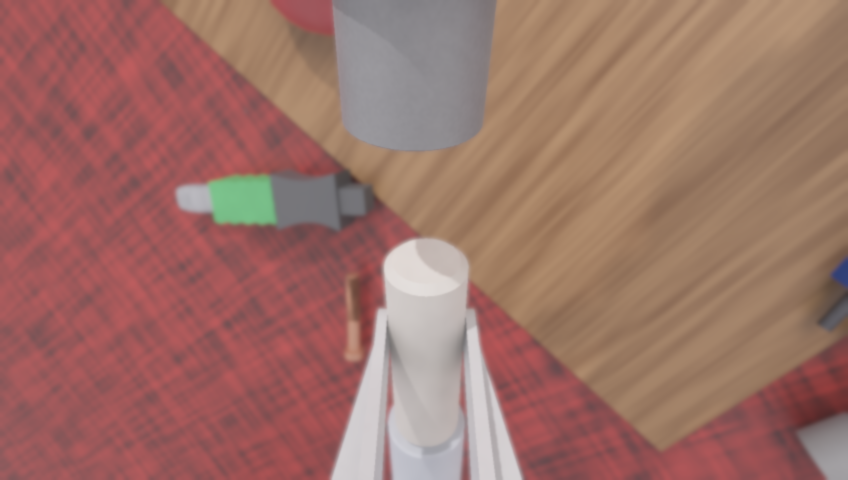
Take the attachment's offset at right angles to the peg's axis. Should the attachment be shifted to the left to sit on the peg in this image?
No

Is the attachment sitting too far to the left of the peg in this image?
Yes

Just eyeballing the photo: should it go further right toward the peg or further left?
It should go further right.

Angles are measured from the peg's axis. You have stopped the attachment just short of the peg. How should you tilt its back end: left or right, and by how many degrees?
Left, 2°
